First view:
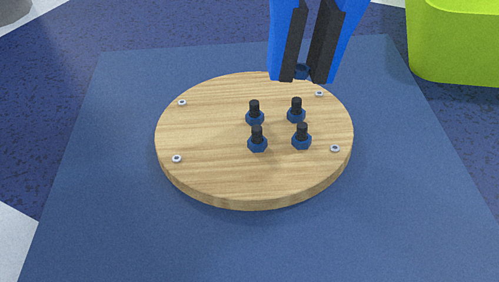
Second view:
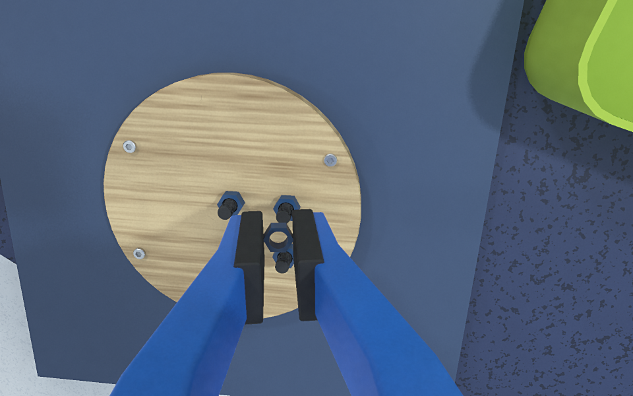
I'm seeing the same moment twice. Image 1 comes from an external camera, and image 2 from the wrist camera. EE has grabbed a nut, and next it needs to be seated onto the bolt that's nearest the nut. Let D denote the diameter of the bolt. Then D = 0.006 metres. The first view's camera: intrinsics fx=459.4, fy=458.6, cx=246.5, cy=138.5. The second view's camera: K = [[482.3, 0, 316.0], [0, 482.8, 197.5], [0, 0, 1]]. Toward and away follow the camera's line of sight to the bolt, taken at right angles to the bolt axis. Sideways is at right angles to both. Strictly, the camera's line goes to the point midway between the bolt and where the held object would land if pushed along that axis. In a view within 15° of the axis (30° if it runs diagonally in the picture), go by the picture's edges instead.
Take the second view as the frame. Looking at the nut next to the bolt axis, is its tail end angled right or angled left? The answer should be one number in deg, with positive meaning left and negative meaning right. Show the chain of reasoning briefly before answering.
Leading end at (278, 234)
10 mm back along its center line: (278, 246)
If it were straight, that would be at (273, 246)
The difference has a component of 4.6 px right
At about 2.86 px/mm, that's 4.6 / 2.86 = 1.6 mm
Its tail end leans asin(1.6 / 10) = 9° that way, so its leading end points left
Answer: -9

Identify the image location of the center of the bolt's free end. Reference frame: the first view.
(296, 99)

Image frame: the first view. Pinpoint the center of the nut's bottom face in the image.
(298, 75)

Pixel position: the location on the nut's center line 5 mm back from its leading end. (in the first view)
(300, 67)

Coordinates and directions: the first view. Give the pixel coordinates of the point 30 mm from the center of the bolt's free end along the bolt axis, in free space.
(298, 52)

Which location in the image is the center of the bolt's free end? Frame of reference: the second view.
(283, 217)

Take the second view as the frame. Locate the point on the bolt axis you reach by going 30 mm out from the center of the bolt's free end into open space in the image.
(269, 251)

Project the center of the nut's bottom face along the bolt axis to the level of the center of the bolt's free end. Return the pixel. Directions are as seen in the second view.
(284, 218)

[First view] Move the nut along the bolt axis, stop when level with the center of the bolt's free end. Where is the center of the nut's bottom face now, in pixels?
(297, 99)
